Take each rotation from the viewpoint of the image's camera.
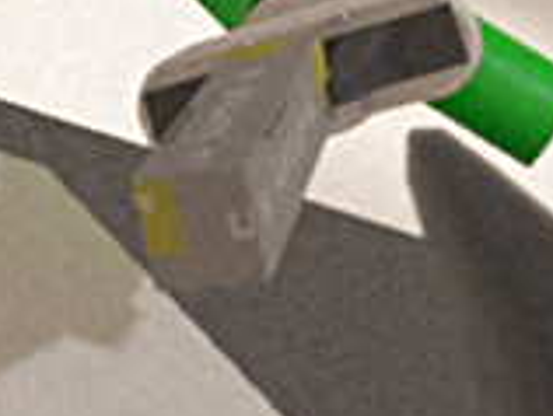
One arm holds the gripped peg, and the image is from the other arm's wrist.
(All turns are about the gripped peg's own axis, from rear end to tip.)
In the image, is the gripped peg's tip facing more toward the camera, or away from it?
toward
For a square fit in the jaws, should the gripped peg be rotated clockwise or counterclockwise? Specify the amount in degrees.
counterclockwise, 7°
